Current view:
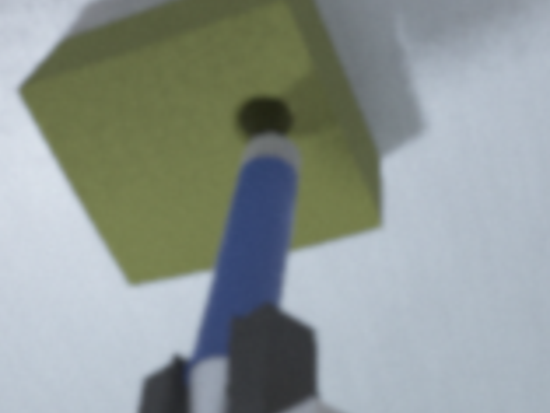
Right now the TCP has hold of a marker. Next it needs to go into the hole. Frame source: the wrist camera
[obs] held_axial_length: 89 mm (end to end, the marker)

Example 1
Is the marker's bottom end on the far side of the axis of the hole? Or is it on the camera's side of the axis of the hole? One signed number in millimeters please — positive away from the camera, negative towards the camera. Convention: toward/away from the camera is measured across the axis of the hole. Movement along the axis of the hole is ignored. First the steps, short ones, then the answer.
Leading end at (272, 157), hole at (265, 122)
Gap along the axis ≈ 11.6 mm
Pushed straight in, it lands at (277, 130)
Its miss has a component of 5.2 px away from the camera
Scale that way ≈ 3.72 px/mm
Offset = 5.2 / 3.72 = 1.4 mm
=> 1.4
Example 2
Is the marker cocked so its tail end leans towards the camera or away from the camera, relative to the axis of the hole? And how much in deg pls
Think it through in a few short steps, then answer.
Leading end at (272, 157)
50 mm back along its center line: (240, 317)
If it were straight, that would be at (237, 315)
The difference has a component of 1.4 px away from the camera
At about 4.21 px/mm, that's 1.4 / 4.21 = 0.3 mm
Its tail end leans asin(0.3 / 50) = 0° that way
=> 0°
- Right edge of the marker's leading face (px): (296, 161)
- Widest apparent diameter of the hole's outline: 57 px
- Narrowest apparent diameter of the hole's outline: 48 px
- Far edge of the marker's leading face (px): (268, 176)
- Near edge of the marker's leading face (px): (276, 137)
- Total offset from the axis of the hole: 3.4 mm
